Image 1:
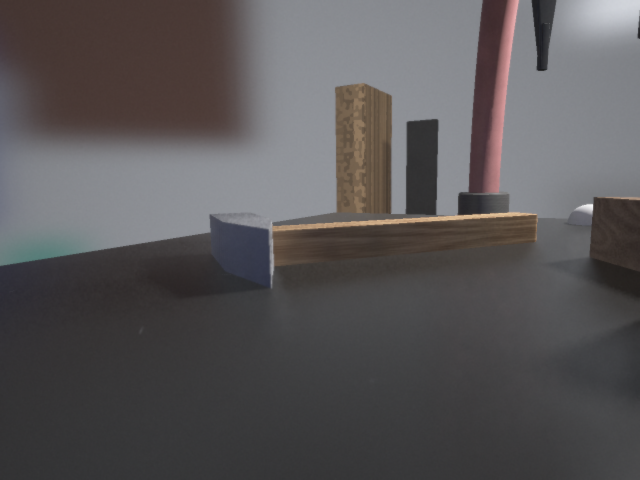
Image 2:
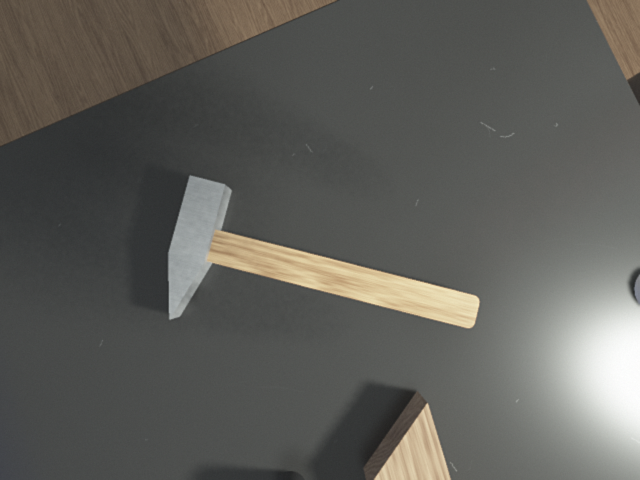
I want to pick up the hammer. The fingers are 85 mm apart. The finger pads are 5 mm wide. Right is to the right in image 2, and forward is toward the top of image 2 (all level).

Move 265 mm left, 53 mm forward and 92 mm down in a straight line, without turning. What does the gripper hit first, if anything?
Nothing
